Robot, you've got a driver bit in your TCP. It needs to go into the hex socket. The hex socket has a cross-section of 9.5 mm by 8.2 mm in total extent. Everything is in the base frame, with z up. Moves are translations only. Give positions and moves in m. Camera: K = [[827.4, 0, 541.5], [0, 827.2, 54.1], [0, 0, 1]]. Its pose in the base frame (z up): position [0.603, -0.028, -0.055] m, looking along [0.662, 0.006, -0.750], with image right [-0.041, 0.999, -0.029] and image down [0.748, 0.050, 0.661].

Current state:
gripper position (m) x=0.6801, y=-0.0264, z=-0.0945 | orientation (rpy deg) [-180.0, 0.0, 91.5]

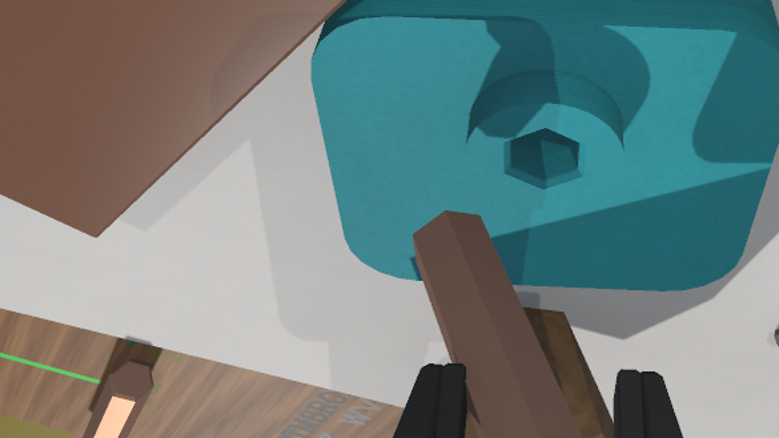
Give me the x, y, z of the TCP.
x=0.6801, y=-0.0264, z=-0.0945
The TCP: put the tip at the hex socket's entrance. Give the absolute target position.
x=0.6755, y=-0.0154, z=-0.1028
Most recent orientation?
[-180.0, 0.0, 91.5]
